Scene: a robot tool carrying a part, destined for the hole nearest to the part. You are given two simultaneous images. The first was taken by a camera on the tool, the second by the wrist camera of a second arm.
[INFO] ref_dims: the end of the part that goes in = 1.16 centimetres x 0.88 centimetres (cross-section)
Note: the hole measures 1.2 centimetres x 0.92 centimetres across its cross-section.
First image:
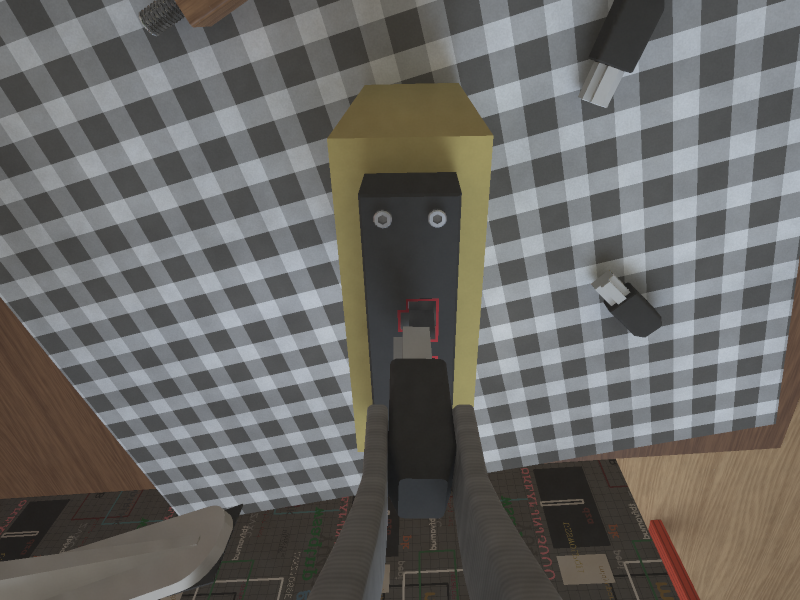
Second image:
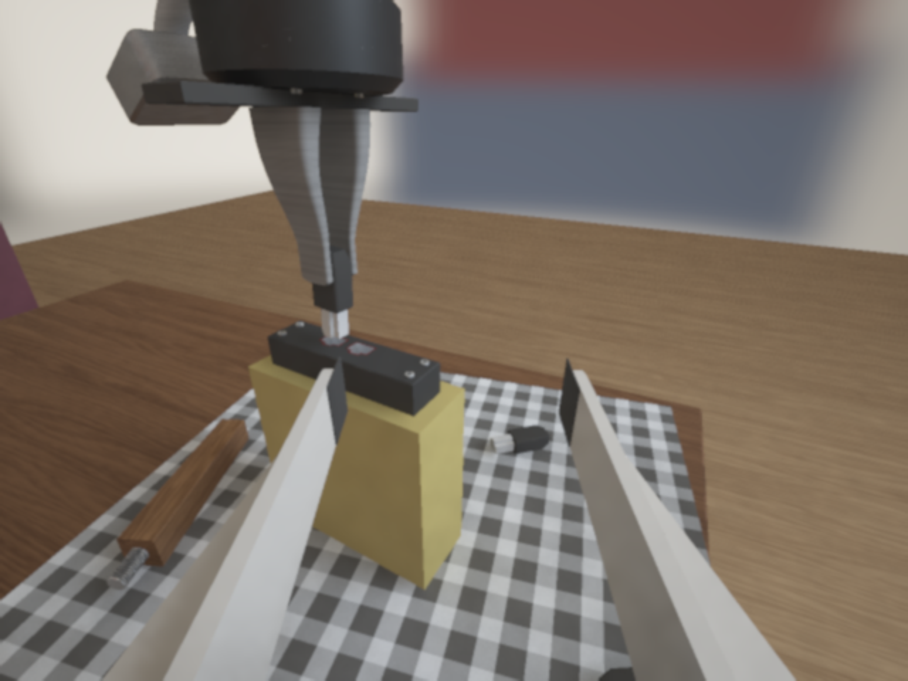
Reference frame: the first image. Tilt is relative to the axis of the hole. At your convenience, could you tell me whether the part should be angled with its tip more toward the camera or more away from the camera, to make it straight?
Away
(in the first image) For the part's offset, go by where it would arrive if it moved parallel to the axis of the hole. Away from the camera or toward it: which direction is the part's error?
Away from the camera.
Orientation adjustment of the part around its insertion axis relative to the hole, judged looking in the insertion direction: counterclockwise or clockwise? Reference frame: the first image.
counterclockwise
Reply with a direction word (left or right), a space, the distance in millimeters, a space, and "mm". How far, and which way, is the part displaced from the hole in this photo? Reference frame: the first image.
left 2.0 mm
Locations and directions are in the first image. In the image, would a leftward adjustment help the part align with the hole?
No
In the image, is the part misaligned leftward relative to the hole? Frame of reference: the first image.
Yes
